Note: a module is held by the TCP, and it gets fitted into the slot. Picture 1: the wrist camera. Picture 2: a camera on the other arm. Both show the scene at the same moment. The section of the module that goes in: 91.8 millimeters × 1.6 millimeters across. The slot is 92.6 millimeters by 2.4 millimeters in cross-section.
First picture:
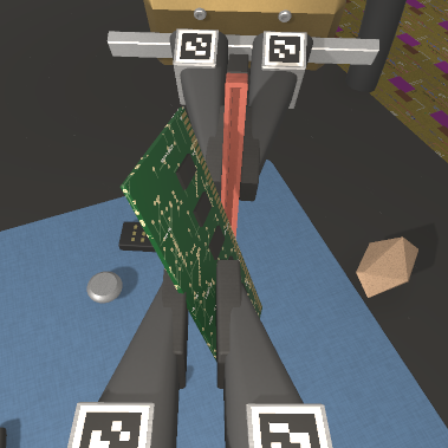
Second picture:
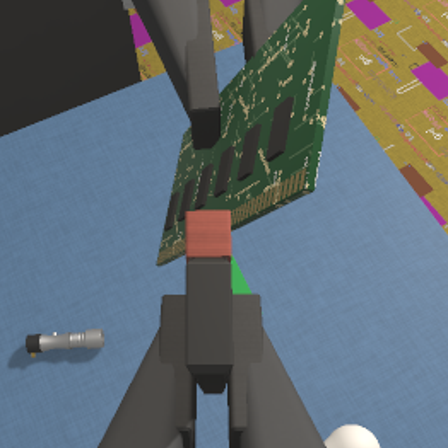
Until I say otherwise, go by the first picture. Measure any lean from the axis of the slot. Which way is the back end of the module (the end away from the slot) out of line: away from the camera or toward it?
Toward it
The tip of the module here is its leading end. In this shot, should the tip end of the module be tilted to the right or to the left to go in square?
It should be tilted to the left.
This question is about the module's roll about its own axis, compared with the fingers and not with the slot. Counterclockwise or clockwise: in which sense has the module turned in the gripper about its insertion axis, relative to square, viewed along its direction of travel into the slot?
Counterclockwise
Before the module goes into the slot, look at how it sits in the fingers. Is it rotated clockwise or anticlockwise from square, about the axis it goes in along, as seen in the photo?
It's rotated anticlockwise from square.
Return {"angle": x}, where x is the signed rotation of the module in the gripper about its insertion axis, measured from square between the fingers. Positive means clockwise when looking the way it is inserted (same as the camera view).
{"angle": -21}
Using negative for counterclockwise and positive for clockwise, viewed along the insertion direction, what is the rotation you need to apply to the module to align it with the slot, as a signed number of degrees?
+21°
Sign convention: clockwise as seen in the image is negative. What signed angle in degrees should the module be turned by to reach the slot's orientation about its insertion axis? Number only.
-21
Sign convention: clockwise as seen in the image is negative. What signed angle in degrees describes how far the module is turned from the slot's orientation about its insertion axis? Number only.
21
